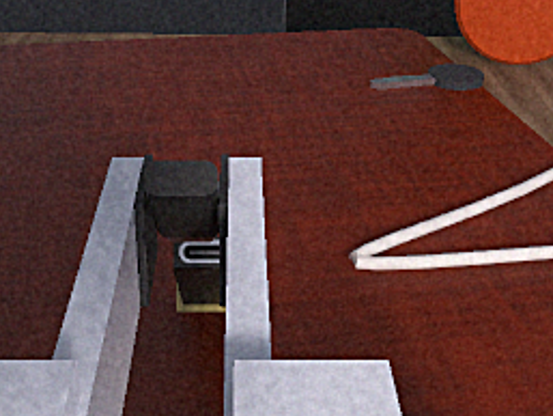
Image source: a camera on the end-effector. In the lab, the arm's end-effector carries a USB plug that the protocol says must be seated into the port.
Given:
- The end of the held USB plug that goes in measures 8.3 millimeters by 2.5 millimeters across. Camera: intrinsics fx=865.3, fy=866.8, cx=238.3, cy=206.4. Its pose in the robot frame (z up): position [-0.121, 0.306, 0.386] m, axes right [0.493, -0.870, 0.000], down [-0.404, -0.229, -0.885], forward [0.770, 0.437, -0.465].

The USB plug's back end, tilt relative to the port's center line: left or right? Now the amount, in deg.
0°
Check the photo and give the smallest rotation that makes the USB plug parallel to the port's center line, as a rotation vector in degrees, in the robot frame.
[0, 0, 0]
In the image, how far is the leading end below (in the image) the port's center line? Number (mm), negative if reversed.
5
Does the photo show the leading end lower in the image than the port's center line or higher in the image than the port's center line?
Lower
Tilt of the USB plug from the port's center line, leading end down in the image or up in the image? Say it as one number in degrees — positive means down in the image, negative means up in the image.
0
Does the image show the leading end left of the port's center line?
Yes
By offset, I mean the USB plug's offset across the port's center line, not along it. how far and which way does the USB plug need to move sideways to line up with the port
1 mm right
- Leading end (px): (191, 235)
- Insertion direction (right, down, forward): [0.00, 0.32, 0.95]
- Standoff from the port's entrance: 30 mm
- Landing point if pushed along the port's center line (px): (199, 277)
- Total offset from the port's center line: 6 mm
